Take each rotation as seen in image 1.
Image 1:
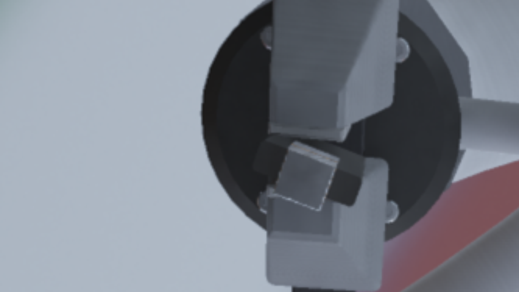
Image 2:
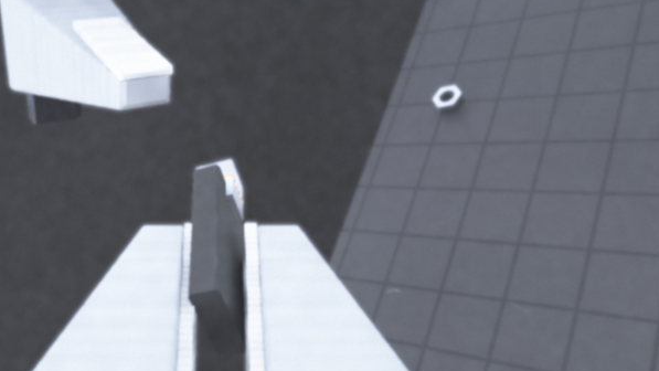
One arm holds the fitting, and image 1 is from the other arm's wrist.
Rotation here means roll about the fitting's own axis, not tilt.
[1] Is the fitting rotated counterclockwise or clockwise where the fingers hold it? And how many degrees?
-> 17 degrees clockwise
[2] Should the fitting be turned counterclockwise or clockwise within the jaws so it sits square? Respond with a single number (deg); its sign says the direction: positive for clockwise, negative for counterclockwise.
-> -17
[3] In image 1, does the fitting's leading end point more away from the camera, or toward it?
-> toward
